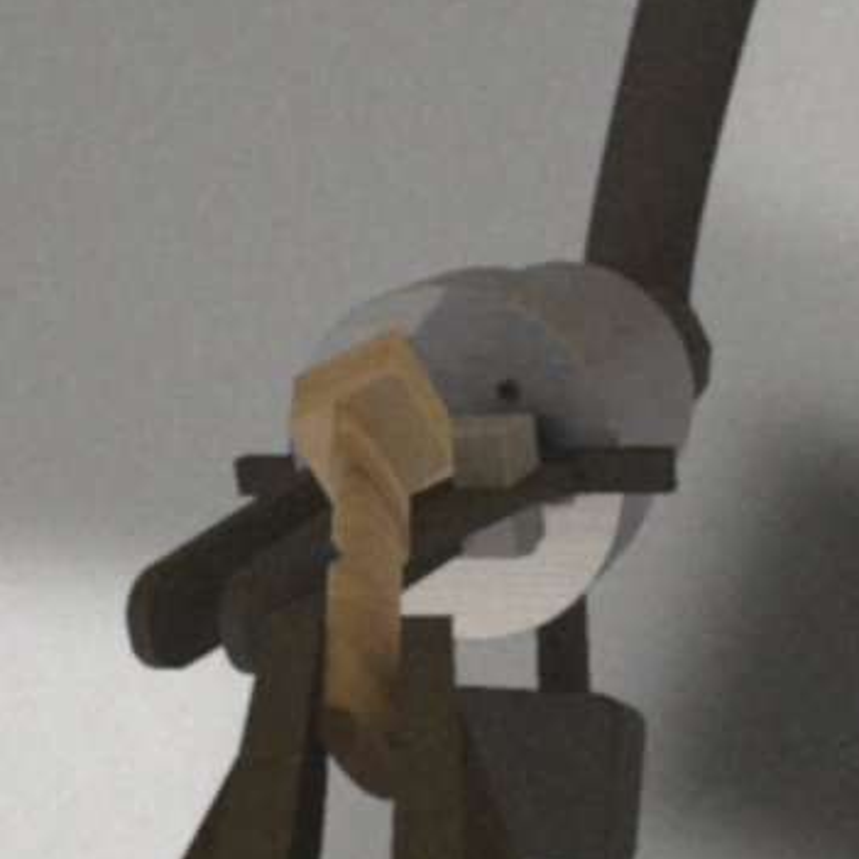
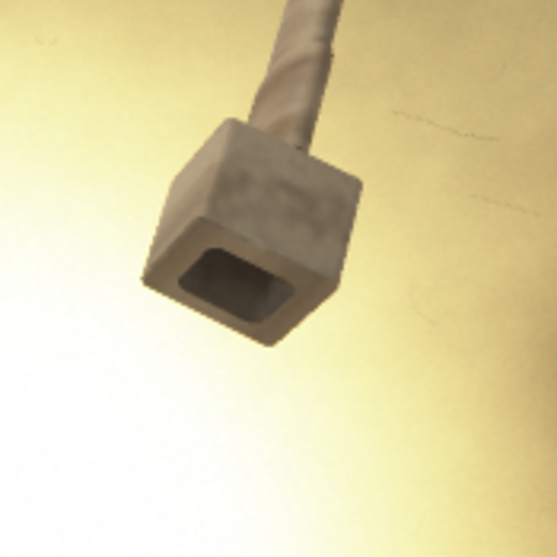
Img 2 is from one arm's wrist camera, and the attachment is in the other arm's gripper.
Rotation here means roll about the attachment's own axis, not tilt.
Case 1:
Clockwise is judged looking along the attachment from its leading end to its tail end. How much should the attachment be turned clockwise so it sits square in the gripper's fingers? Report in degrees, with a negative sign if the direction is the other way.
-28
